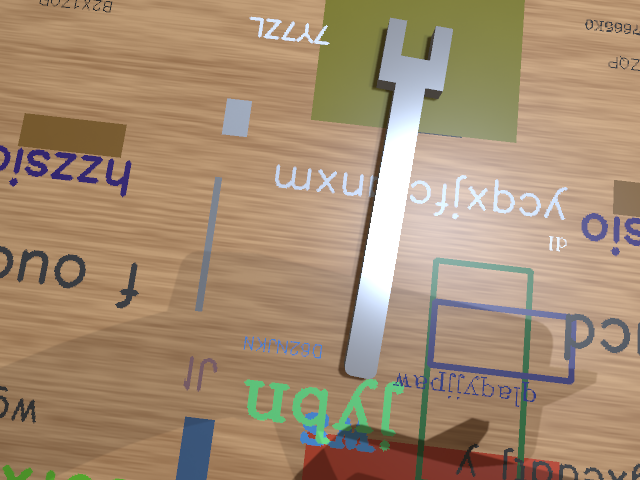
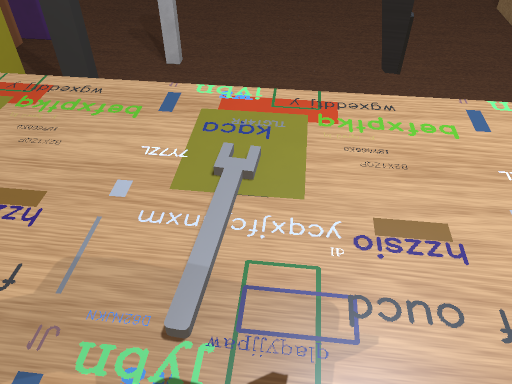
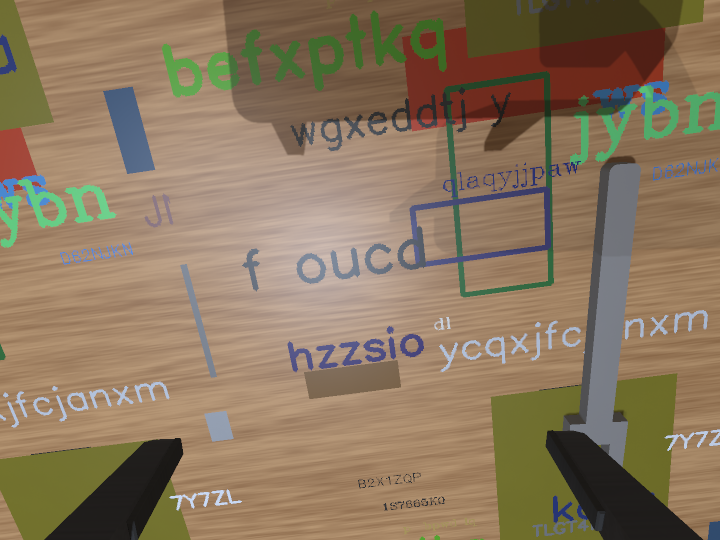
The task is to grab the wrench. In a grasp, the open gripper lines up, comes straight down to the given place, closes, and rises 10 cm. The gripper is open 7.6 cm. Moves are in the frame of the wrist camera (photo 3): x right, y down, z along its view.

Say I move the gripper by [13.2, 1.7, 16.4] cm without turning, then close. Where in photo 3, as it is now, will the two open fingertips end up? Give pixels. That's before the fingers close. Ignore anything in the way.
[527, 364] and [661, 362]

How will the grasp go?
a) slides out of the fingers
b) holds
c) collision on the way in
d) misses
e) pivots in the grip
b

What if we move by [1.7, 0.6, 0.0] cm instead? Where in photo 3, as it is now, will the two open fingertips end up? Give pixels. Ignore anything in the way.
[264, 476] and [627, 468]
